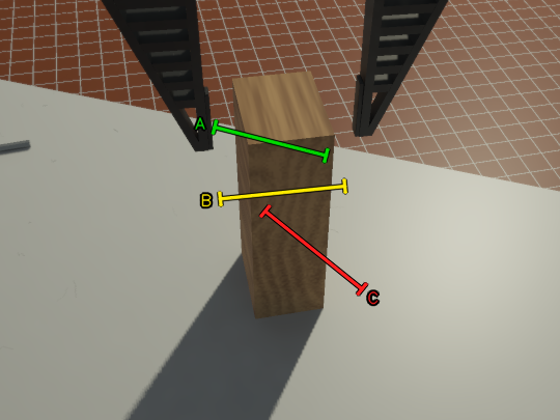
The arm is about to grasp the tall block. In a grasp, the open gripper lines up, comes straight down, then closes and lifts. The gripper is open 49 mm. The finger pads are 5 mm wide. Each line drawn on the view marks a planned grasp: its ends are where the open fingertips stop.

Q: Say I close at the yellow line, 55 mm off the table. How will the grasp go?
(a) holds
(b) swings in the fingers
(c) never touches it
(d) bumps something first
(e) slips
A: a
